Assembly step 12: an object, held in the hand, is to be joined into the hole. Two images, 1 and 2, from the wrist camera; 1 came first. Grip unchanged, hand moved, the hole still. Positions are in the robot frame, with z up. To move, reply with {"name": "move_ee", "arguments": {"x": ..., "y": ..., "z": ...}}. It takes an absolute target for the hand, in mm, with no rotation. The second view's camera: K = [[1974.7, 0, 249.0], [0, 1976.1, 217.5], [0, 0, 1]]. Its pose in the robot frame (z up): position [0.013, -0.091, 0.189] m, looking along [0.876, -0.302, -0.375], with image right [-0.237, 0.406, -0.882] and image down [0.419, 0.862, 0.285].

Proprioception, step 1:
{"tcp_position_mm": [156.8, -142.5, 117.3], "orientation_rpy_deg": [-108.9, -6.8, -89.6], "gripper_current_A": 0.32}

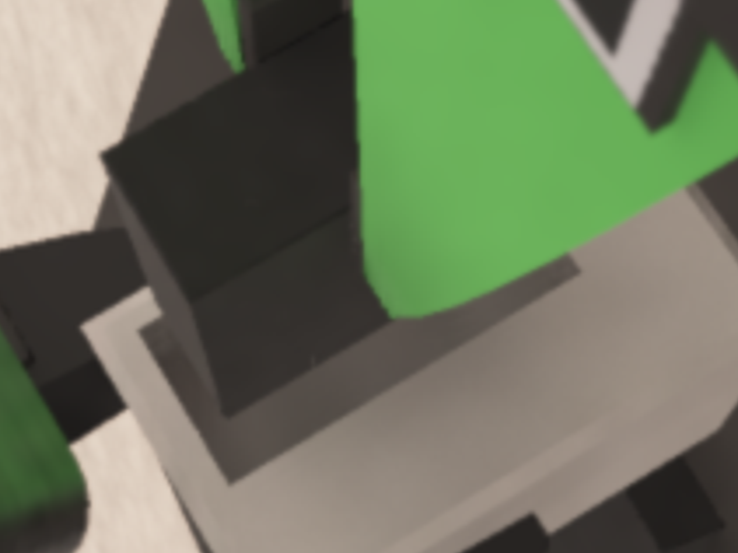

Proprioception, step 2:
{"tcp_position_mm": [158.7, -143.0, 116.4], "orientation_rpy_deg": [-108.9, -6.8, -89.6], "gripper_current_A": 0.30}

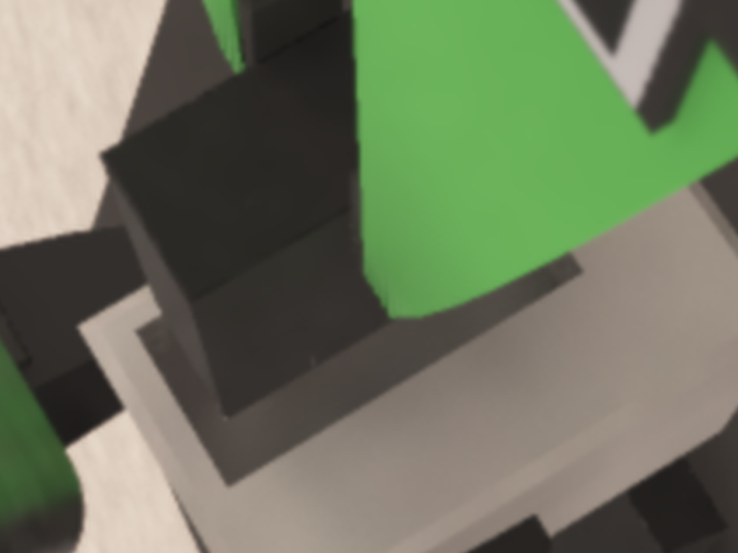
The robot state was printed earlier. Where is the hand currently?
[158.7, -143.0, 116.4]
